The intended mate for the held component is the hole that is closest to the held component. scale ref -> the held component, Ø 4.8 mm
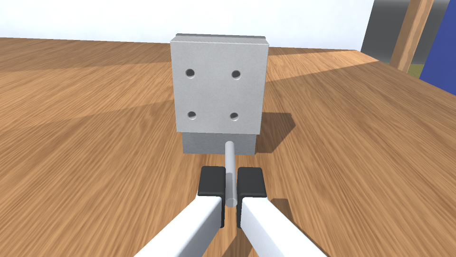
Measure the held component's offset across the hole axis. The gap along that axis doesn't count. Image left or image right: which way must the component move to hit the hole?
Image right
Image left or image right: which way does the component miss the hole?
Image left
